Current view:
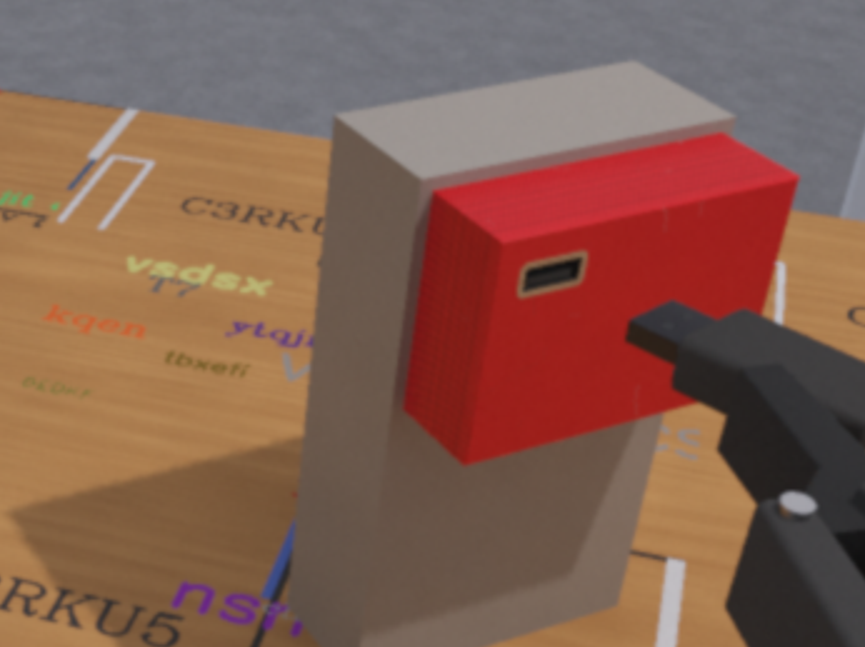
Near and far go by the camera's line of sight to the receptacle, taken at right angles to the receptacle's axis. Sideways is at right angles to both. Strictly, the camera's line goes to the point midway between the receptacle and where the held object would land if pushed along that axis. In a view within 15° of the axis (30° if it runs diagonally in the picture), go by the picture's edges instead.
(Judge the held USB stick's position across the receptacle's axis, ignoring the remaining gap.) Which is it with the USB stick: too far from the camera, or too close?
Too far from the camera, 2 mm.
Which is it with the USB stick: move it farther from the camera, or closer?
Move it closer to the camera, 2 mm.
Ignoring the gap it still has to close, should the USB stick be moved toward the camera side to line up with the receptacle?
Yes
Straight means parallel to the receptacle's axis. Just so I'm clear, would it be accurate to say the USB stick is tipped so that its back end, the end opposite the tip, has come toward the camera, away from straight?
No
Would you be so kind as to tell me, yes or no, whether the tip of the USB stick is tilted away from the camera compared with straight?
No
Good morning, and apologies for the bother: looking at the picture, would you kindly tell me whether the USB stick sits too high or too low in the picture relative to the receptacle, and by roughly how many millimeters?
Too high, by 3 mm
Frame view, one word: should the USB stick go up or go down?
down
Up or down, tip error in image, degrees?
Down 9°
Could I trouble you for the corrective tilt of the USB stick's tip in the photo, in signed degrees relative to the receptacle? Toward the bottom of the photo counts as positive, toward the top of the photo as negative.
-9°
